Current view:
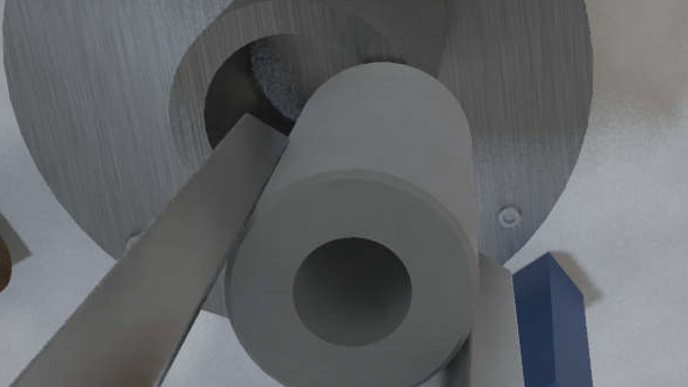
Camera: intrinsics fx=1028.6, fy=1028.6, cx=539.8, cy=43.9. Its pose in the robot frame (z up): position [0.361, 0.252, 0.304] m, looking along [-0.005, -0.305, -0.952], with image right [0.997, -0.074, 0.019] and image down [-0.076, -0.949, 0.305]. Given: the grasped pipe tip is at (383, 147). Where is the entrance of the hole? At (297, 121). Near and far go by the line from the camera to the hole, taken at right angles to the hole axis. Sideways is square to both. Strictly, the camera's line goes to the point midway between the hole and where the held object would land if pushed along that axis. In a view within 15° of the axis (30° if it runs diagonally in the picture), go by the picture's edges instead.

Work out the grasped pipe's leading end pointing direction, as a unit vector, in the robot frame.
[-0.07, -0.09, -0.99]
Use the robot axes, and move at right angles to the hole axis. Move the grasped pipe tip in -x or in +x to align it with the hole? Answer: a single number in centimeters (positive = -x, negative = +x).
1.41
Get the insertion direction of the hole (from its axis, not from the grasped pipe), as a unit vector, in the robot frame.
[0.00, 0.00, -1.00]
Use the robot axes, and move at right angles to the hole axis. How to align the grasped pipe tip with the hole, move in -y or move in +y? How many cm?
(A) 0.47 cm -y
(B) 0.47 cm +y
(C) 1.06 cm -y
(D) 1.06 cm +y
B
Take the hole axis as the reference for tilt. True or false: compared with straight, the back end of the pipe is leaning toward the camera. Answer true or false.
true
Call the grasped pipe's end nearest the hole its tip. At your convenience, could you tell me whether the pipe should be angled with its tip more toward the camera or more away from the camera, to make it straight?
Toward
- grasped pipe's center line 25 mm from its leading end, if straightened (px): (361, 218)
